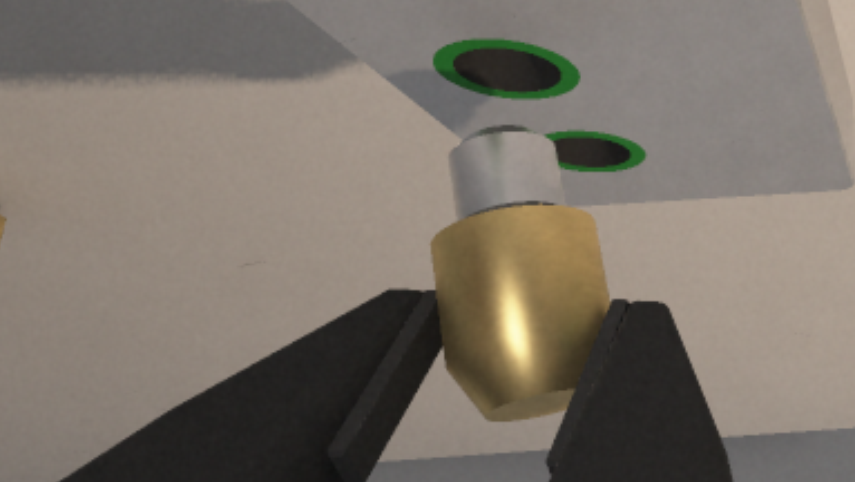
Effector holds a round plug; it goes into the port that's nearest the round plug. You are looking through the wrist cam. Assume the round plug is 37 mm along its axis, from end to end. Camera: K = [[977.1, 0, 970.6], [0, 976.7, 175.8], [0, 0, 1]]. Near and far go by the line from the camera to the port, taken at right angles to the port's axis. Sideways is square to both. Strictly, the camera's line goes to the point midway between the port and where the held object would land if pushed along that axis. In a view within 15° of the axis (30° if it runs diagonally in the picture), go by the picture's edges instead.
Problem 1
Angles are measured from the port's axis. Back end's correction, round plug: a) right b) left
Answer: b
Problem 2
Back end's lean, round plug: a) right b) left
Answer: a
